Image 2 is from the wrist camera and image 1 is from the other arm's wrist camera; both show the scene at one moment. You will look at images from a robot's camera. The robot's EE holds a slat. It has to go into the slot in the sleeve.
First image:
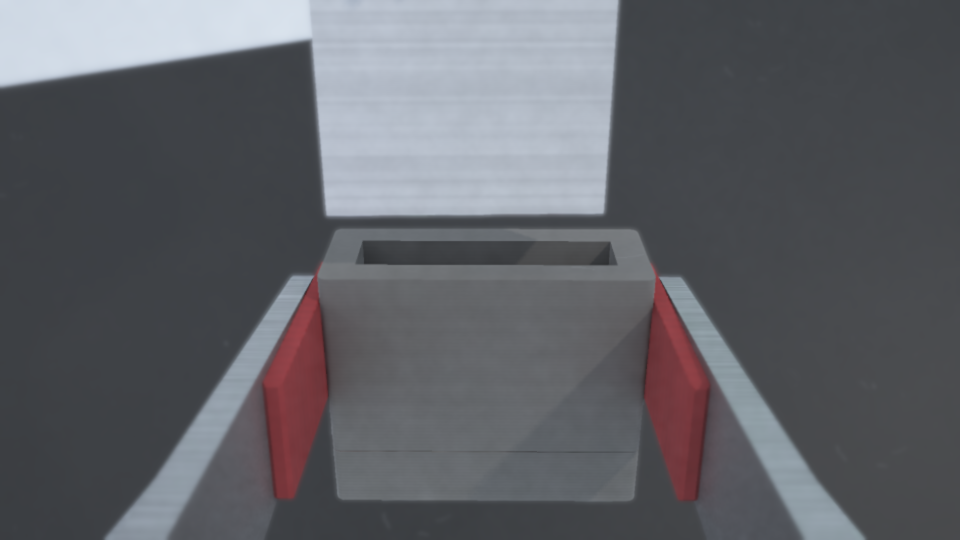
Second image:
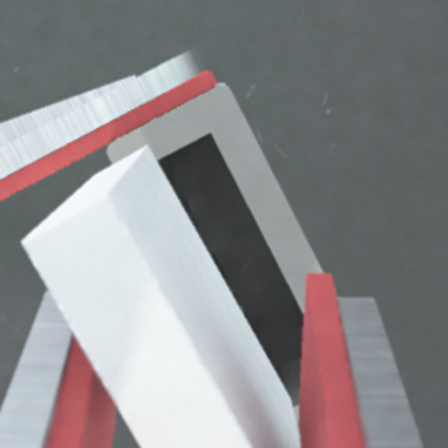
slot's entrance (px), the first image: (486, 252)
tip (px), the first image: (465, 205)
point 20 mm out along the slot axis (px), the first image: (486, 101)
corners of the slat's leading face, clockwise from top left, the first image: (333, 196), (595, 194), (603, 214), (326, 217)
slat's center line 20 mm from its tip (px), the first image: (464, 36)
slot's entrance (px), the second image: (247, 274)
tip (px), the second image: (193, 288)
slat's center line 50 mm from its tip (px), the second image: (185, 386)
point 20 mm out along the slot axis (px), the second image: (251, 301)
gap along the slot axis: 8.8 mm
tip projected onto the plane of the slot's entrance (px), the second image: (195, 277)
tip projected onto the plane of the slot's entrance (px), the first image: (465, 271)

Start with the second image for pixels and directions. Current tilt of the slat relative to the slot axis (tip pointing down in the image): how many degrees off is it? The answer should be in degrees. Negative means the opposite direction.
0

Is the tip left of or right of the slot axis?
left

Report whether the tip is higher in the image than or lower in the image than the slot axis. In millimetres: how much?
lower, 0.3 mm

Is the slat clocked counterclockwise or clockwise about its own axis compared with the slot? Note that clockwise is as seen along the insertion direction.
counterclockwise

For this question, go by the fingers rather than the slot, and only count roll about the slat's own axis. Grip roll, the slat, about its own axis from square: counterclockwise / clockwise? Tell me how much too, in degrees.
counterclockwise, 31 deg

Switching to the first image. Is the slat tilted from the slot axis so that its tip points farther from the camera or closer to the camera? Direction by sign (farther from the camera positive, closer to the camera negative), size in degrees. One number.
0

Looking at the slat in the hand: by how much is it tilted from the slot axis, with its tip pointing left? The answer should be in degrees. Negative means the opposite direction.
0

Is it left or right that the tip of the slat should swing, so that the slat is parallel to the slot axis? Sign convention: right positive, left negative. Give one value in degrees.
0
